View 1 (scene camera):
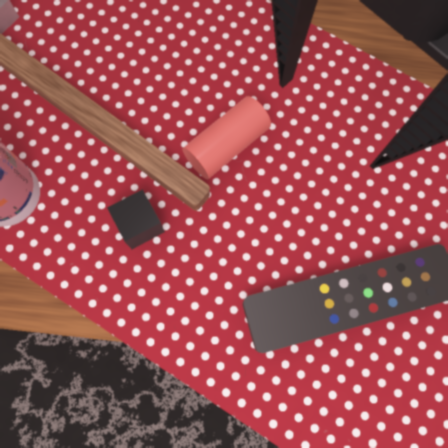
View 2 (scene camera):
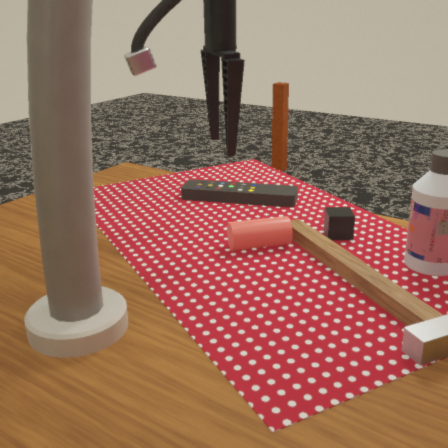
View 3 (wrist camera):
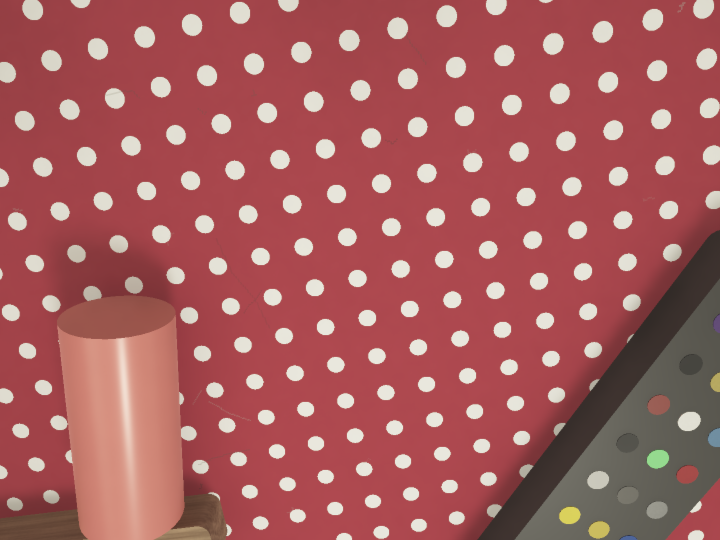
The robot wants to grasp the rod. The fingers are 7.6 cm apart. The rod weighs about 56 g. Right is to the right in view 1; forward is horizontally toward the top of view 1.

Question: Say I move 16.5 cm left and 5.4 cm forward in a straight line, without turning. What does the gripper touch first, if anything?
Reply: Nothing
